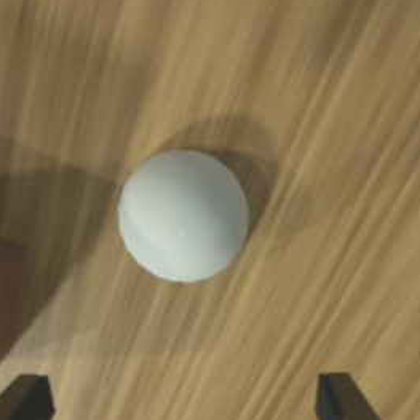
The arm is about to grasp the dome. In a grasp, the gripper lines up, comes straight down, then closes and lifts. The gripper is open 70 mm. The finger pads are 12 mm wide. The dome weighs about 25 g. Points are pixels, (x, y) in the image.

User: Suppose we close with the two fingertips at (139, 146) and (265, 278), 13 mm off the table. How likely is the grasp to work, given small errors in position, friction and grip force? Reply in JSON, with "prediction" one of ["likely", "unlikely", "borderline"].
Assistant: {"prediction": "borderline"}
